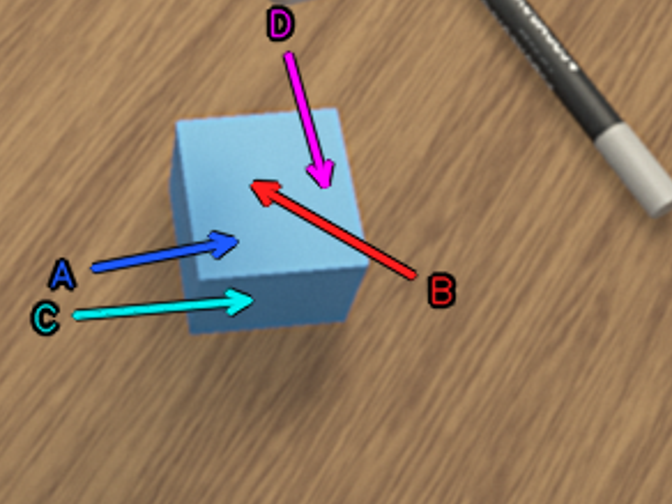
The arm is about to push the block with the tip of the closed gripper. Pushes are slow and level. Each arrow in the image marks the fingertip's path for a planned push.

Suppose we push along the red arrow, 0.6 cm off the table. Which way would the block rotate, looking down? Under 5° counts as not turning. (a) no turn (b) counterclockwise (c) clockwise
b
